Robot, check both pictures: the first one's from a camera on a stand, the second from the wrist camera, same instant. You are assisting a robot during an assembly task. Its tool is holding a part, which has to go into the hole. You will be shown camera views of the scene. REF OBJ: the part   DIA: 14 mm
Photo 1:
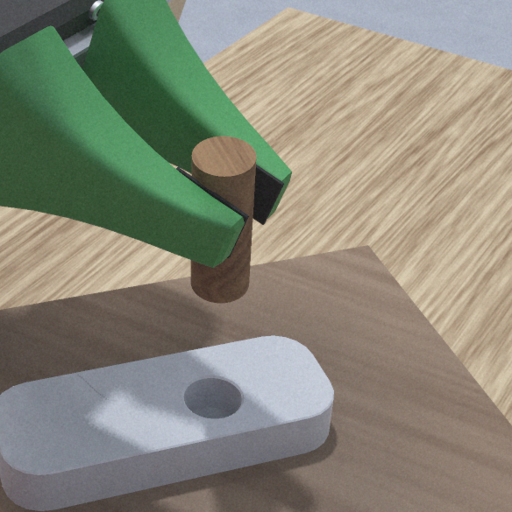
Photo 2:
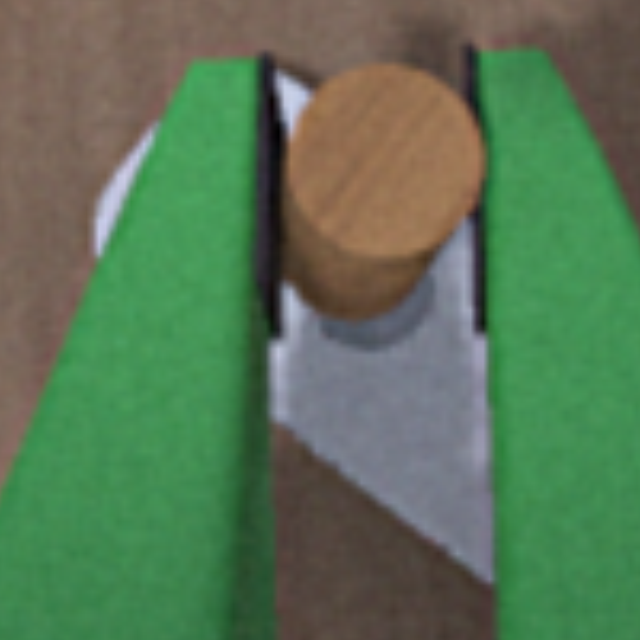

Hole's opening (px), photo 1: (212, 396)
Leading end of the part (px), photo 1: (219, 282)
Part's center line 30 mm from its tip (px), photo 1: (223, 186)
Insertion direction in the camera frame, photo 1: [-0.02, 0.85, 0.53]
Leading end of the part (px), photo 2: (352, 247)
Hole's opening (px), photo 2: (369, 285)
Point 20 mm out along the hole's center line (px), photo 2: (359, 268)
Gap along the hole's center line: 37 mm
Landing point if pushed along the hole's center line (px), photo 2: (373, 283)
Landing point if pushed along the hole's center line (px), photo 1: (212, 397)

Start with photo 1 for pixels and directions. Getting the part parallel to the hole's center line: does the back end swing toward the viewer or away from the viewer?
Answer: Away

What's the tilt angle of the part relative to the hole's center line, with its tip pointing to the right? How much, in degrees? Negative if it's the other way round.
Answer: 1

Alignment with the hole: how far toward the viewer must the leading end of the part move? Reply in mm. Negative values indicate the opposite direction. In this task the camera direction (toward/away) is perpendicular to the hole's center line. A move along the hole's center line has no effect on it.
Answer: 0

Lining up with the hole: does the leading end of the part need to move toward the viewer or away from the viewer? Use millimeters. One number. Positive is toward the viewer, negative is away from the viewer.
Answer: 0

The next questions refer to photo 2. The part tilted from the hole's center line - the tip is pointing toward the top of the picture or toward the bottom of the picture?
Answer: Down

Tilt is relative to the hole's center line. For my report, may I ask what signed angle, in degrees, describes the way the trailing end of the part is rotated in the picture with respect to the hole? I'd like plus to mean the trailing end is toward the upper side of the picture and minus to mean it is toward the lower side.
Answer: +3°
